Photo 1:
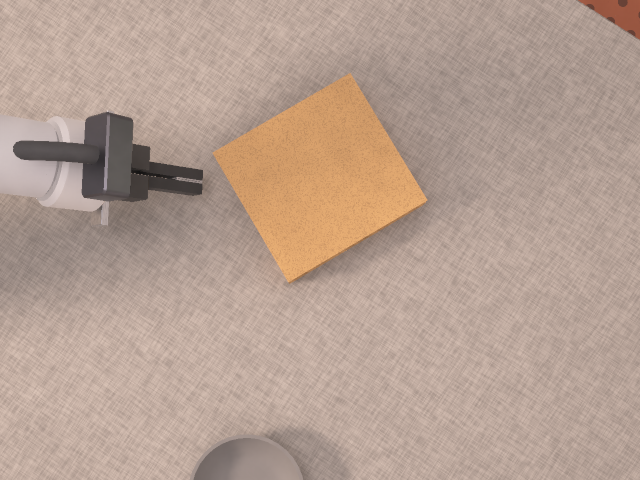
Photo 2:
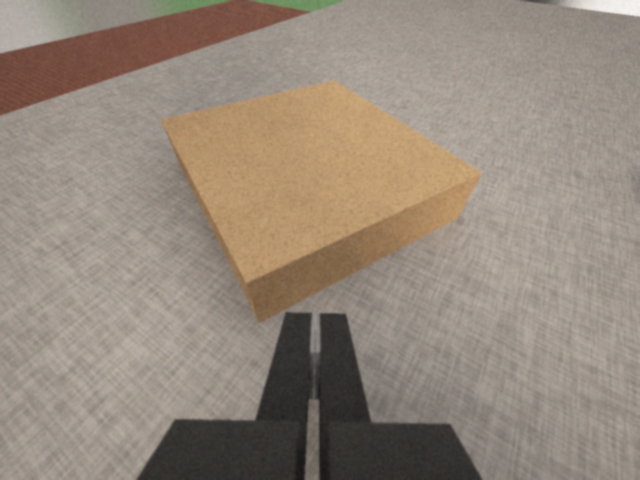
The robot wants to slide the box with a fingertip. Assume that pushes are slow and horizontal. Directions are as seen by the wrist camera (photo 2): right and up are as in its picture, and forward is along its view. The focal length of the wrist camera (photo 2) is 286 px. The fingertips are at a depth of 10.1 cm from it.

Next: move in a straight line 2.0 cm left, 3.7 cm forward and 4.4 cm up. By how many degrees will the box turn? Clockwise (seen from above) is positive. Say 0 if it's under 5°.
15
